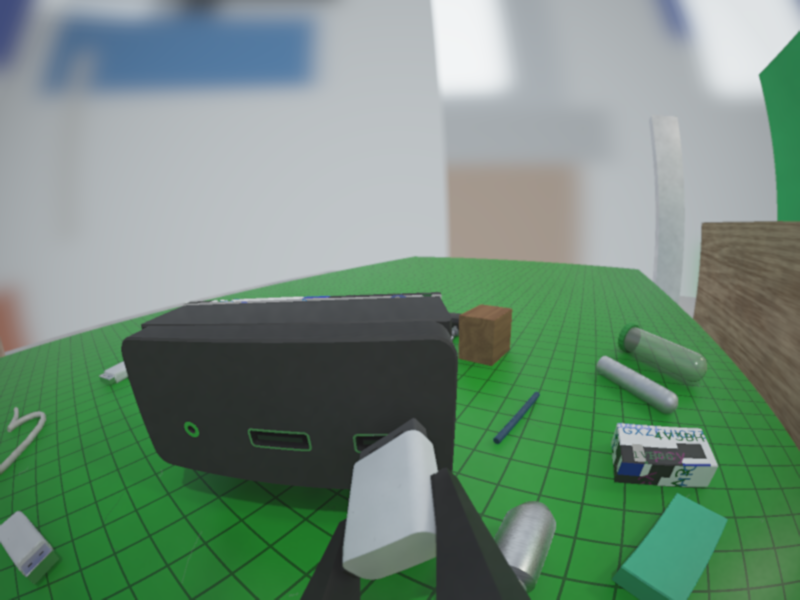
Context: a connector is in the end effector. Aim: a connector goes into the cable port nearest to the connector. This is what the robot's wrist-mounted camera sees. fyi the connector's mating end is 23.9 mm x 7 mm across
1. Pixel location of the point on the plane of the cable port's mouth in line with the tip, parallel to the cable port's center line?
(392, 428)

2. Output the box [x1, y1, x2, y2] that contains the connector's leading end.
[359, 416, 426, 463]

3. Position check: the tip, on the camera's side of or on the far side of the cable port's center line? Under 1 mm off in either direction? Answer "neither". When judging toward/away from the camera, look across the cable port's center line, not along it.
camera's side

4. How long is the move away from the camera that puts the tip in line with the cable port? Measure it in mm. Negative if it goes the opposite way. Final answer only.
7.0

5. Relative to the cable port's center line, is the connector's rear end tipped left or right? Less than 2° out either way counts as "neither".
neither

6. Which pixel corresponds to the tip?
(392, 441)

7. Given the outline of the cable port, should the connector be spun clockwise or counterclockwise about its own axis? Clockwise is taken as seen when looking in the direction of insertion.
clockwise

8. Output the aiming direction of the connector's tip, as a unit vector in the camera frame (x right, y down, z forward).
[-0.03, -0.22, 0.98]

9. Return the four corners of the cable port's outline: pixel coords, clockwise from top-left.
(354, 435), (422, 434), (422, 450), (356, 451)

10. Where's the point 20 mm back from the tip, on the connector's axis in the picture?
(393, 482)

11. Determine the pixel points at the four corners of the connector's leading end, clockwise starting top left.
(359, 452), (414, 416), (426, 429), (372, 463)

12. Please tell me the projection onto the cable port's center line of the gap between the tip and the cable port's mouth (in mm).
7.8

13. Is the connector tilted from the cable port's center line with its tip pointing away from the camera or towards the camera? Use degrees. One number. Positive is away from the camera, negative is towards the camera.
0
